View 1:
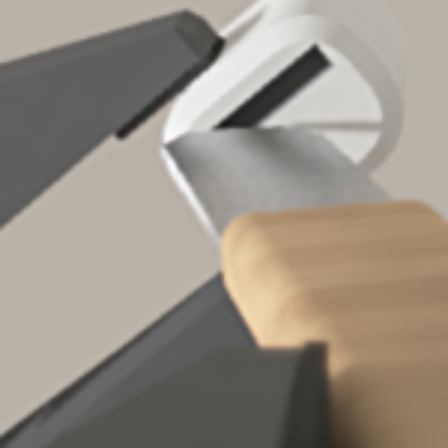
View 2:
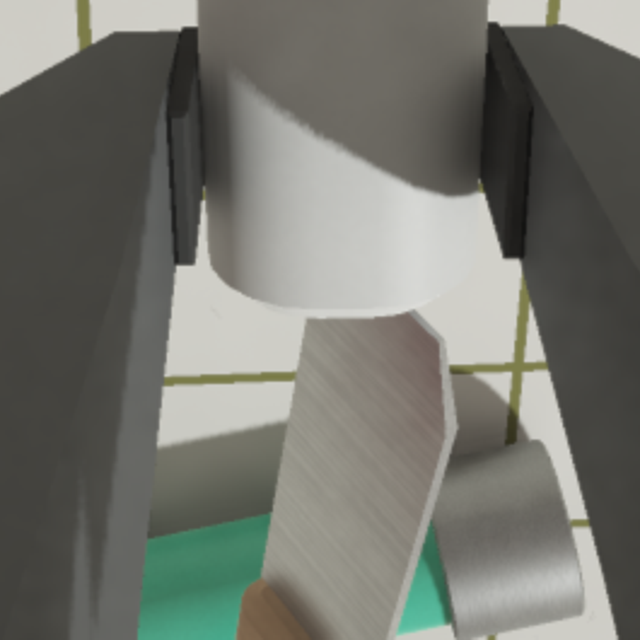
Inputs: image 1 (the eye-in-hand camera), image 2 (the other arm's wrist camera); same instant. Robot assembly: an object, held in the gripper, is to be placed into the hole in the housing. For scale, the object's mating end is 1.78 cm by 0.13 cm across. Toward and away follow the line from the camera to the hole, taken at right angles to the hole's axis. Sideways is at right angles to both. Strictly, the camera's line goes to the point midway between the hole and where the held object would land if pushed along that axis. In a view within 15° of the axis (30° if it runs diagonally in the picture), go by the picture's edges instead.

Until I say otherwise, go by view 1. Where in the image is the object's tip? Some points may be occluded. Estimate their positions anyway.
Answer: [232, 131]
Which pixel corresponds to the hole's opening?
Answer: [260, 108]
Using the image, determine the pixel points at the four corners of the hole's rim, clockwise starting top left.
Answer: [186, 149], [315, 42], [335, 66], [206, 171]
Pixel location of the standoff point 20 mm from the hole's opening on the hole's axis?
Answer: [243, 152]
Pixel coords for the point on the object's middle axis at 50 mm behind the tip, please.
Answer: [322, 237]
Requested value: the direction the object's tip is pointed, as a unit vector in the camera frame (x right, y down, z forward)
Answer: [-0.30, -0.34, 0.89]
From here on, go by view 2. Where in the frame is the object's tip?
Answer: [395, 295]
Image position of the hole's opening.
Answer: [388, 232]
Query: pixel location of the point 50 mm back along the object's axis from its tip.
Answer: [320, 621]
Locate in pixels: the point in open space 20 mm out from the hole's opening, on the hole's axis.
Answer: [384, 425]
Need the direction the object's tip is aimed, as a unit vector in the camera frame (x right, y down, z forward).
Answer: [0.12, -0.78, -0.61]
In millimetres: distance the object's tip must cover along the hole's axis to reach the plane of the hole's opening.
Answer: 4.0 mm
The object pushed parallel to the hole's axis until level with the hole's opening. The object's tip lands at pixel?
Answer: [396, 253]
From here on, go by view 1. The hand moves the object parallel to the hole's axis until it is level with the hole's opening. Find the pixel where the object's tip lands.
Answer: [236, 123]
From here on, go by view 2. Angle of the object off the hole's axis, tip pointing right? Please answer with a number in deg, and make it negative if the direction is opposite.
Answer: 8
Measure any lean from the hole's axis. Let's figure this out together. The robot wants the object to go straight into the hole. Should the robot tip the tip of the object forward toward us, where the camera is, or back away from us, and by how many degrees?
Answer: Back away from us, 13 degrees.
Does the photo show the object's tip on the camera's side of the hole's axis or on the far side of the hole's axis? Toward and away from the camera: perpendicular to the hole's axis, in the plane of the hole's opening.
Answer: camera's side
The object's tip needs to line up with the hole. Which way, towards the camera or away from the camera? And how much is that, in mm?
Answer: away, 3.3 mm
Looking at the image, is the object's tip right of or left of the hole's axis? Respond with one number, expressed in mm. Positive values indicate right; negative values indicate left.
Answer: 0.7
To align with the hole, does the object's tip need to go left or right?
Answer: left
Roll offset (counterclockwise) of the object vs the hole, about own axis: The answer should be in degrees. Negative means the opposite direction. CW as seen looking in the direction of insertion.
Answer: -38
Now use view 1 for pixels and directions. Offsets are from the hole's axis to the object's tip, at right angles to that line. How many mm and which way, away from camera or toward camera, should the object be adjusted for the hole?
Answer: 2.8 mm toward the camera.
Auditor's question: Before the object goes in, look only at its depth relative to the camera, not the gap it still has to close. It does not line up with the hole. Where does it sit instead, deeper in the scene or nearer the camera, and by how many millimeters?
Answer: Deeper in the scene, 2.8 mm
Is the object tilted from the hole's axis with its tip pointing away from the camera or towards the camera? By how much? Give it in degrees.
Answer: away, 9°
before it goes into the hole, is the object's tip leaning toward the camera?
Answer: no
